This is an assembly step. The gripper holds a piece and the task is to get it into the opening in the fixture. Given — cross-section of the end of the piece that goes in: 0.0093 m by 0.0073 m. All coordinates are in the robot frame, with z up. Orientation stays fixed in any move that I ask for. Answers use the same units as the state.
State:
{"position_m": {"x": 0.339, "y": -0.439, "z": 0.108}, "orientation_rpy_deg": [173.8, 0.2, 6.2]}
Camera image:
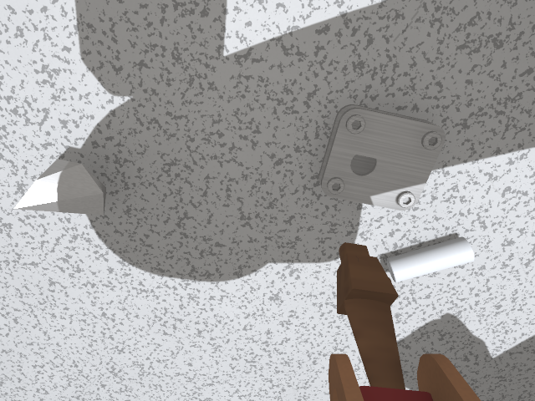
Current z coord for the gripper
0.108

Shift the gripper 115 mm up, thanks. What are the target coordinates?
{"x": 0.339, "y": -0.439, "z": 0.223}

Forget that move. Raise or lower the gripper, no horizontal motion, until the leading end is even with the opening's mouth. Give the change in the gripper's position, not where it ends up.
{"x": 0.000, "y": 0.000, "z": -0.027}
